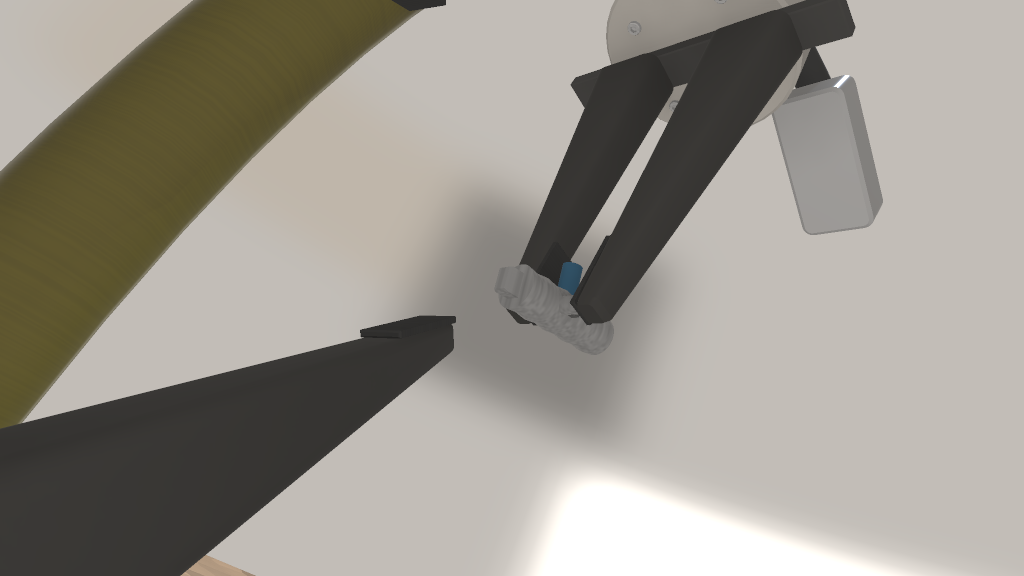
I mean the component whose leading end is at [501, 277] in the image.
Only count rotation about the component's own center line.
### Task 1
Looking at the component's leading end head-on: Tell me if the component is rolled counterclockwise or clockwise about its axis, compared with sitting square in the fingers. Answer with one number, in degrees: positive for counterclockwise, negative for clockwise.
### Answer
2
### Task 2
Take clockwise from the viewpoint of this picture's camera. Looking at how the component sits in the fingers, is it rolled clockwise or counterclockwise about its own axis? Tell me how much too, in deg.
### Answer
Counterclockwise, 2°
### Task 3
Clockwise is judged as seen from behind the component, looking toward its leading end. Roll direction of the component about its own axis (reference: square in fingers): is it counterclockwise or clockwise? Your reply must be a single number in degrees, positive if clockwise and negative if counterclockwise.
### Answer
2
